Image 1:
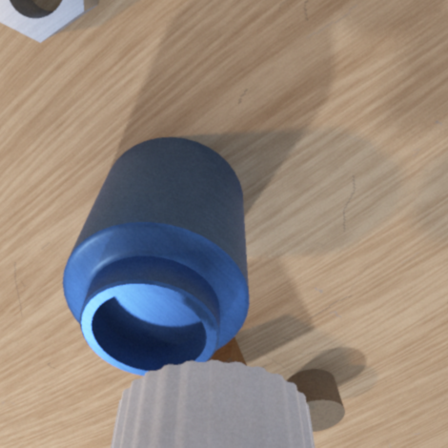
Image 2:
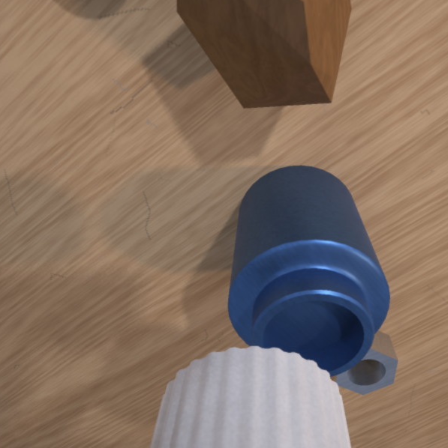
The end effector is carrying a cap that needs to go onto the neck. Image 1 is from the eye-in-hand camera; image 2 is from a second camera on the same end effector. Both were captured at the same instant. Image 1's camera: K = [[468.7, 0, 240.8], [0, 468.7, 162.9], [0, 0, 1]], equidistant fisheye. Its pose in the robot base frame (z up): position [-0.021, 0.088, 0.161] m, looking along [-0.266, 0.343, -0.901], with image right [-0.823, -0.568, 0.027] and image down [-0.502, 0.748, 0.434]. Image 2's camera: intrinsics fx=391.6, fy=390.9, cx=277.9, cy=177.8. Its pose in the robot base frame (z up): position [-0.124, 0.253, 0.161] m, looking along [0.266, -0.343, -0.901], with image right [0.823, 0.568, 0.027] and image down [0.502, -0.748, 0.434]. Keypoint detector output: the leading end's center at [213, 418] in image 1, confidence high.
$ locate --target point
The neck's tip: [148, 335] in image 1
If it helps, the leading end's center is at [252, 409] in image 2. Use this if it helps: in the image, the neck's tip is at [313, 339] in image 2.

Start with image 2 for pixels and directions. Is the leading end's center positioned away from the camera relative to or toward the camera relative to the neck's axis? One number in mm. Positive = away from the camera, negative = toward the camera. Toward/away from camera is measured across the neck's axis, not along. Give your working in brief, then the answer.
Image 2: leading end at [252, 409], neck at [313, 339]
Image 1: leading end at [213, 418], neck at [148, 335]
Let g be the gap along the axis, d the offset away from image 2's camera, and s the offset to the right in image 2
s ≈ -18.0 mm
In image 2 it looks 14.7 mm out along the axis: 0.75 g + 0.66 d + 0.06 s = 14.7
In image 1 it looks 17.8 mm out along the axis: 0.74 g - 0.65 d + 0.19 s = 17.8
Solving: g = 24.9 mm, d = -4.3 mm
Answer: -4.3
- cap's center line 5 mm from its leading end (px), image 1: [213, 436]
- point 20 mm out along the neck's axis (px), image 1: [138, 392]
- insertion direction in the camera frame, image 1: [-0.03, -0.43, 0.90]
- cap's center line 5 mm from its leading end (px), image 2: [252, 429]
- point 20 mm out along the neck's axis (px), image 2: [321, 399]
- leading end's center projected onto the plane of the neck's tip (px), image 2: [255, 332]
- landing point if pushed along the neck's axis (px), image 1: [215, 344]
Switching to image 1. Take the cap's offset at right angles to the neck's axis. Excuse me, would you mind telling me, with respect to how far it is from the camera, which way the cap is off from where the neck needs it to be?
Too far from the camera
